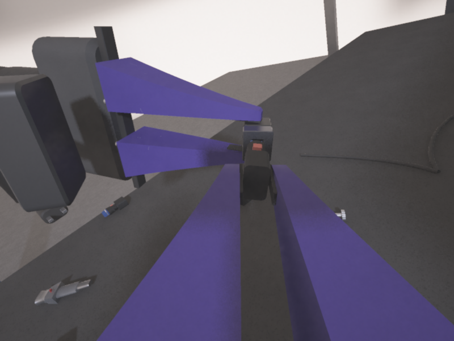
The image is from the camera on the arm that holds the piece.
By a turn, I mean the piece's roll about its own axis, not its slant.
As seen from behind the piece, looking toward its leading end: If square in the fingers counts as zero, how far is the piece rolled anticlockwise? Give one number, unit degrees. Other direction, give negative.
-3
